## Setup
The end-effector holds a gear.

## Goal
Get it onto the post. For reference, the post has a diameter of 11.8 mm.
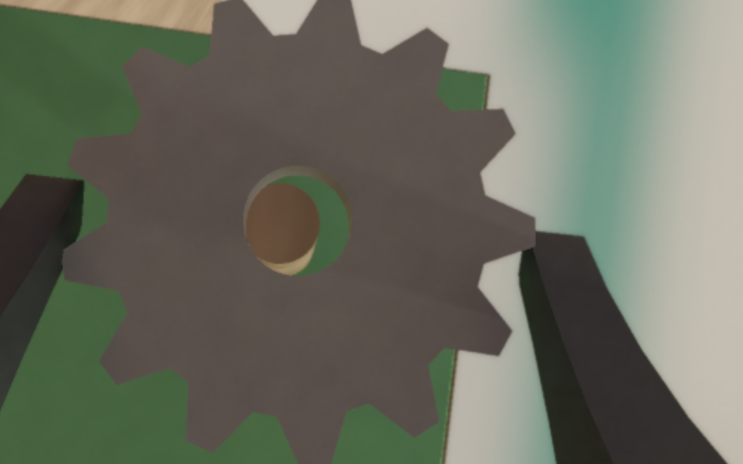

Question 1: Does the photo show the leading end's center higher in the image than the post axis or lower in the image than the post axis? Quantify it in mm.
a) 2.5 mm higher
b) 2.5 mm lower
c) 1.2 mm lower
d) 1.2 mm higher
b

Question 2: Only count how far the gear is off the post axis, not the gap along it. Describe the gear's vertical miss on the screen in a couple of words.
Too far down

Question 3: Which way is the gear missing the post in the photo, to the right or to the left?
It's missing it to the right.

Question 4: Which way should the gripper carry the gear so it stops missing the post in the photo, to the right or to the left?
It should carry it to the left.

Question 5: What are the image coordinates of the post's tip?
(279, 223)

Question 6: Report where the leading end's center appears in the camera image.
(297, 226)

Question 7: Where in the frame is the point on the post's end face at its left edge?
(239, 223)

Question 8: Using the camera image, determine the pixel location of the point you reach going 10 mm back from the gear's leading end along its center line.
(297, 220)

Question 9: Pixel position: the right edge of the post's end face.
(319, 223)

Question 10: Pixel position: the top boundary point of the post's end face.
(279, 183)

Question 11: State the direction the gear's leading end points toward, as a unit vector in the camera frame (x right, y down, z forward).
[0.00, 0.20, 0.98]

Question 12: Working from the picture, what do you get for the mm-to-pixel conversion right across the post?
6.8

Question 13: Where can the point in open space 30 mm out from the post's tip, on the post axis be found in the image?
(277, 206)

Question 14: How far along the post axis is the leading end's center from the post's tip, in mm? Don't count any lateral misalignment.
Unclear from nearly end-on: about 16 to 37 mm. A look from the side would help.

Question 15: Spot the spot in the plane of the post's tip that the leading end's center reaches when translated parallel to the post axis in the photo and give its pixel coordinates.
(296, 240)

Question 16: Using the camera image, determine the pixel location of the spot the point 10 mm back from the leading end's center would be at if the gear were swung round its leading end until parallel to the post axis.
(297, 220)

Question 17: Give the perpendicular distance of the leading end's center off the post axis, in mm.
3.5
